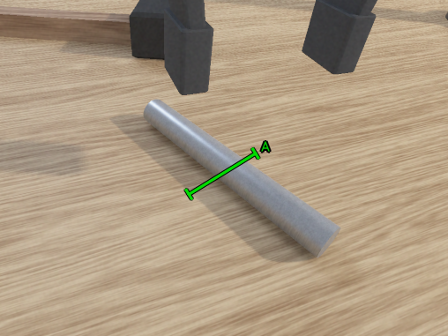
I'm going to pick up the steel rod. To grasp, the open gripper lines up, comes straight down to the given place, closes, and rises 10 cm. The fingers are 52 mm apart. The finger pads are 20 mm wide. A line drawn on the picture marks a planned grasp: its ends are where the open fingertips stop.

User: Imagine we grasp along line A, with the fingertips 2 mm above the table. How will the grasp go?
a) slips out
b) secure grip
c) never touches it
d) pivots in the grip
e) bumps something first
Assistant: b
